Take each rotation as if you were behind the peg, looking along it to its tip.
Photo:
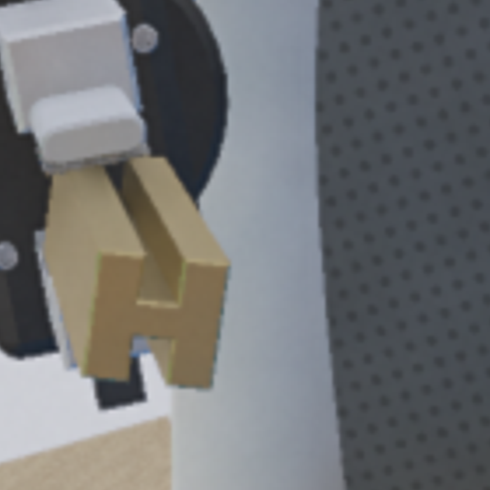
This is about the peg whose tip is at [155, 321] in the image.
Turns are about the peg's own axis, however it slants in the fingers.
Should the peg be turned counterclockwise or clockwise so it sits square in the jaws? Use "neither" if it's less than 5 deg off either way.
Clockwise

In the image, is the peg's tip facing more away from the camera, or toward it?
Toward

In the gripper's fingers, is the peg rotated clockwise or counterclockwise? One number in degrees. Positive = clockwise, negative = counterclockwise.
-18
